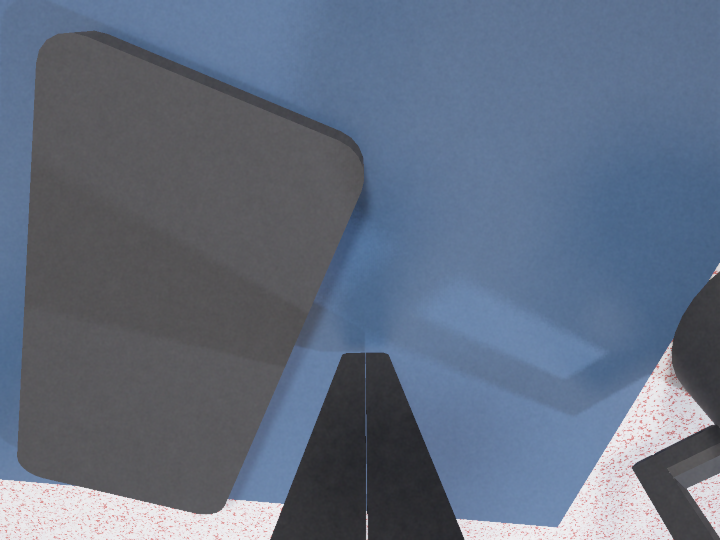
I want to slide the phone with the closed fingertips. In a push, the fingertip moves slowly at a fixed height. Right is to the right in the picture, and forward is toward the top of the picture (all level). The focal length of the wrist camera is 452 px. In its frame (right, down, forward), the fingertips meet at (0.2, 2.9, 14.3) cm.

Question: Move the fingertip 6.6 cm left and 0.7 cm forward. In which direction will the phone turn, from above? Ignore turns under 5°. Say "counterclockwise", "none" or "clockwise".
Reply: none

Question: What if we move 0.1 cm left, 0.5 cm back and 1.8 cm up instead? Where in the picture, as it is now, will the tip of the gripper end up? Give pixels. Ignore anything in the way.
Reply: (362, 417)
